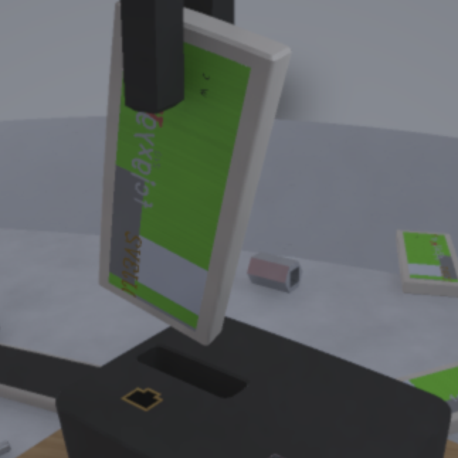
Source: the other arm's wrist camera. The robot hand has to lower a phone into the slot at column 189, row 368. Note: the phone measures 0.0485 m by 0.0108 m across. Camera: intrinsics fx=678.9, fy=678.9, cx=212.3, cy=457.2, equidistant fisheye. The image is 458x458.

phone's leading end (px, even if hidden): (158, 307)
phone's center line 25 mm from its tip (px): (165, 257)
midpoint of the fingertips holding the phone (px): (182, 98)
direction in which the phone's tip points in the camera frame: [-0.15, 0.51, 0.85]
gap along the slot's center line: 34.1 mm
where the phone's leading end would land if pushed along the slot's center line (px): (167, 385)
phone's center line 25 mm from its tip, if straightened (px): (151, 243)
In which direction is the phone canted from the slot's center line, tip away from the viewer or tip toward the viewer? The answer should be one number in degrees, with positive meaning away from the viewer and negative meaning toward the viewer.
21
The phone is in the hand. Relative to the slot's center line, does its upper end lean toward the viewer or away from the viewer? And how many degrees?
21° toward
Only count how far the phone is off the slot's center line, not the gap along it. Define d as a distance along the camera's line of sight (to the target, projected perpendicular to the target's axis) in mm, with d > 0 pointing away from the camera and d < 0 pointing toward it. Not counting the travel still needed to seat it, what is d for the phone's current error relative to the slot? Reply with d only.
-10.5
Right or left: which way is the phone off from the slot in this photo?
It's off to the left.
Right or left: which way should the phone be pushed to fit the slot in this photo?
It should be pushed to the right.
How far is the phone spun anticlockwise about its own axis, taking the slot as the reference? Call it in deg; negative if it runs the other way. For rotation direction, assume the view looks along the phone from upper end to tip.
10
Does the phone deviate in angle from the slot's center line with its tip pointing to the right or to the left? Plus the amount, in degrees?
10° left
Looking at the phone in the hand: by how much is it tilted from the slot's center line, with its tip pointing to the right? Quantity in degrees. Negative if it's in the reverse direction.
-10
